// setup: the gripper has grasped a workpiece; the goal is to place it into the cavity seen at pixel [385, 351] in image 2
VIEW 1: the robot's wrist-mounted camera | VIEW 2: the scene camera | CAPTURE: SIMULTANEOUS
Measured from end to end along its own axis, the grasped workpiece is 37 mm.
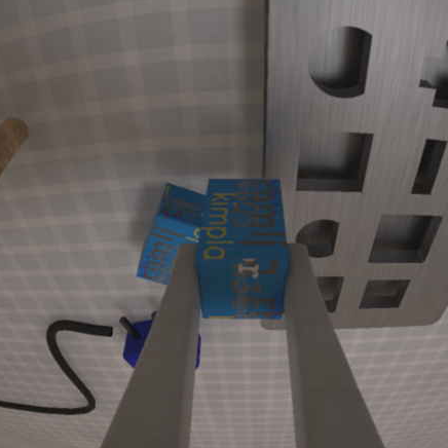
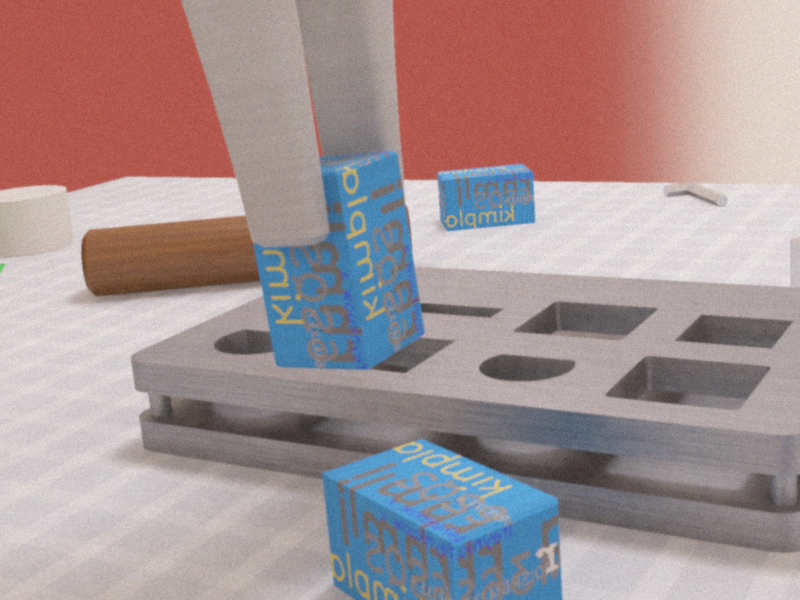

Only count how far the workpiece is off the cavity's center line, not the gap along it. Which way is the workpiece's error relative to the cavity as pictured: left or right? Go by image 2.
Left
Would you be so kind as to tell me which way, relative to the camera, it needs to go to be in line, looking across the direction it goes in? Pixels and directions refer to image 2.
Away from the camera
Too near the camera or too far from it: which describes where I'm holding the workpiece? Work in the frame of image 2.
Too near the camera.
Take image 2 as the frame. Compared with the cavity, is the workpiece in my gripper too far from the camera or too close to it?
It's too close to the camera.
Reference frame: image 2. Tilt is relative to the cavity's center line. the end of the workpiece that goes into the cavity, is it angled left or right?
right
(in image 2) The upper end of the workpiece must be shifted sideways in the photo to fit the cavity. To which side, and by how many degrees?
Right, 4.1°
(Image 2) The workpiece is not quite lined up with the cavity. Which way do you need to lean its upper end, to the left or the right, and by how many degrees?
To the right, 4.1°
